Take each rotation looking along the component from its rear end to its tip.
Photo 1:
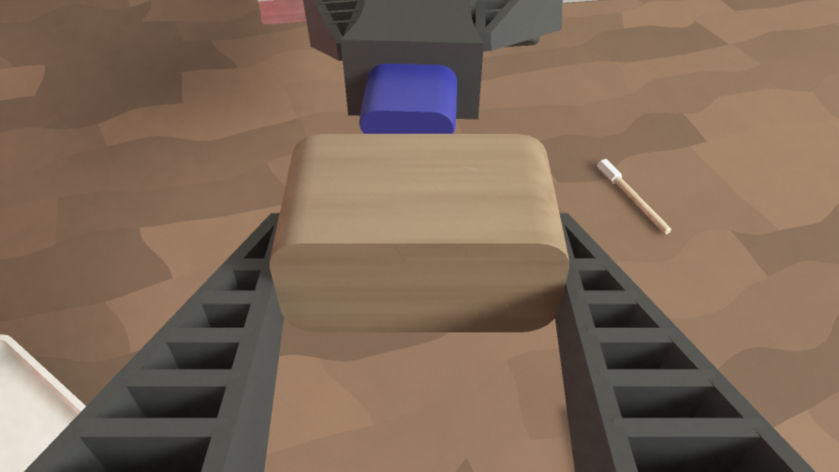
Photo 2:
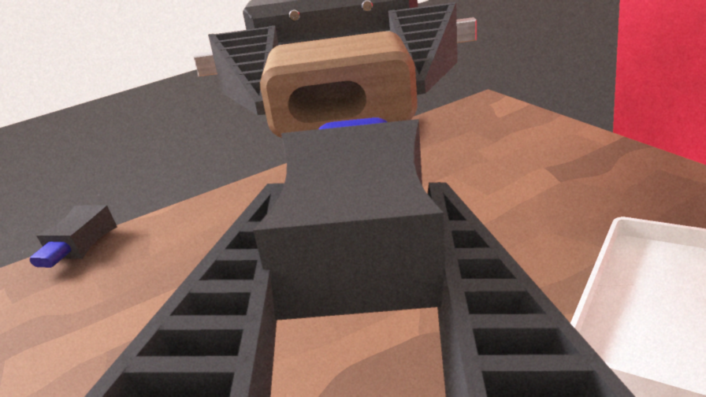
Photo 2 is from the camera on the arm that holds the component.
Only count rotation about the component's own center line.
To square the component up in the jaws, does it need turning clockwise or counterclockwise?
clockwise

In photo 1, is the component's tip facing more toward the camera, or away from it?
toward
